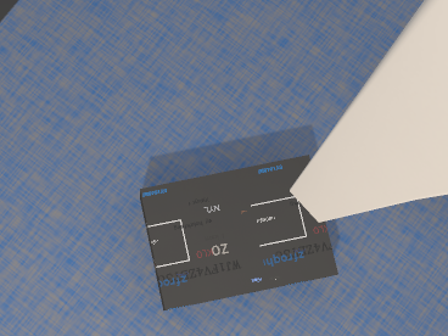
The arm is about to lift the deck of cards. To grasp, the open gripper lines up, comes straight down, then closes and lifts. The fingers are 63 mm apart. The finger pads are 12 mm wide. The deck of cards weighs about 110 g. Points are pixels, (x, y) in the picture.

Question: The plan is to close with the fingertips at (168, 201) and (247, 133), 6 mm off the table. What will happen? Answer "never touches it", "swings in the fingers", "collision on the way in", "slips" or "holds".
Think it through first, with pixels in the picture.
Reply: Way in: a finger hits the deck of cards at (175, 201).
Answer: collision on the way in
